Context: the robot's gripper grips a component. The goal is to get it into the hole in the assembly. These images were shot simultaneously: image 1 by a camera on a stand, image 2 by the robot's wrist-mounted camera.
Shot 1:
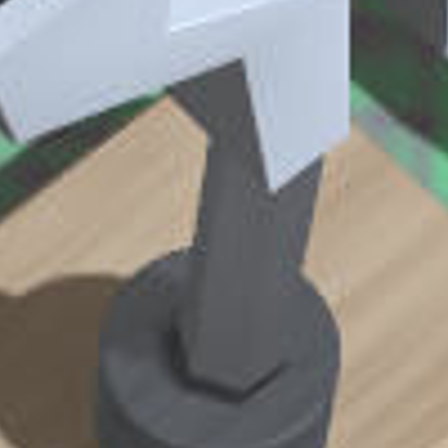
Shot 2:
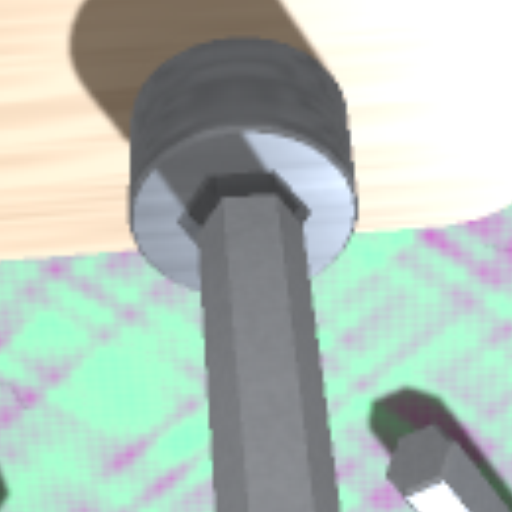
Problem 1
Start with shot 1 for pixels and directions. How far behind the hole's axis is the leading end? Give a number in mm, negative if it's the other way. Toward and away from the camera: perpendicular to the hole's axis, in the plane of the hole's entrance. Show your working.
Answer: Shot 1: leading end at (231, 347), hole at (220, 346)
Shot 2: leading end at (249, 225), hole at (243, 217)
Let g be the gap along the axis, d the offset away from shot 1's camera, and s the offset to the right in shot 1
s ≈ 0.8 mm
In shot 1 it looks 0.0 mm out along the axis: 0.5 g + 0.87 d = 0.0
In shot 2 it looks 0.7 mm out along the axis: 0.7 g - 0.48 d + 0.54 s = 0.7
Solving: g = 0.3 mm, d = -0.2 mm
Final answer: -0.2
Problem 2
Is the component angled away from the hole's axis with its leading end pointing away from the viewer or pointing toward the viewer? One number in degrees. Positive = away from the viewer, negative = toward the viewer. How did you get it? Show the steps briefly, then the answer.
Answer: If it were straight, the component would be seen about 30° from end-on
It's seen about 32° from end-on
Its back end leans 32 - 30 = 2° away from the viewer, so its leading end points toward the viewer
Final answer: -2
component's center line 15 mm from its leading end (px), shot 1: (250, 239)
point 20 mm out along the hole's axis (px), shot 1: (238, 207)
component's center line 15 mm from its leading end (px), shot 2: (264, 375)
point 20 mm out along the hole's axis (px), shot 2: (253, 423)
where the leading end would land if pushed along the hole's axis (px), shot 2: (249, 223)
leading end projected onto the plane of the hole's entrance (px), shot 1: (231, 349)
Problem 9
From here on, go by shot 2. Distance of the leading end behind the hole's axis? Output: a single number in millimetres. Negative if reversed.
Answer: 0.7
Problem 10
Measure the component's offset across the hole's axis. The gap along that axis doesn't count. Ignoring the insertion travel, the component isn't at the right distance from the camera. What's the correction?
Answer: Bring it closer to the camera.
